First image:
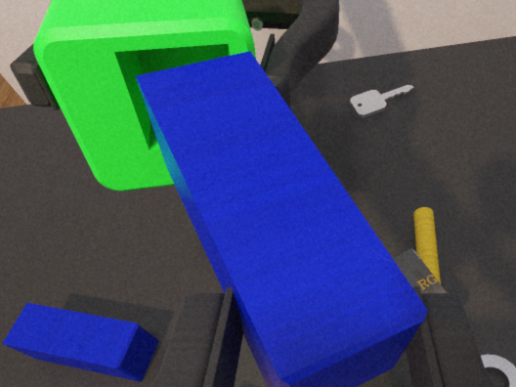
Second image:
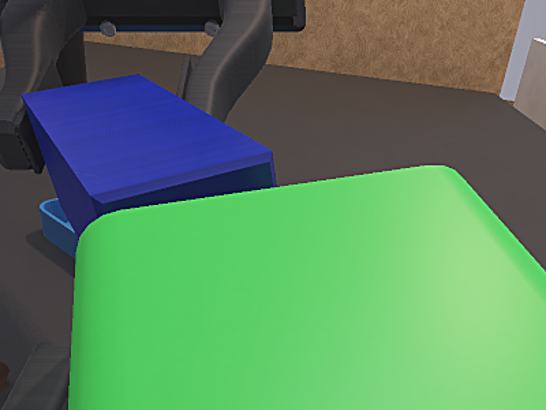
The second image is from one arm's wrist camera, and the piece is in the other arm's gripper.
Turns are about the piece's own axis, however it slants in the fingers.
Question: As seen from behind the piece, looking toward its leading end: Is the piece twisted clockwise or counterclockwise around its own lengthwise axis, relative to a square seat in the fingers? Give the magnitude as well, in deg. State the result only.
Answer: 5 degrees clockwise
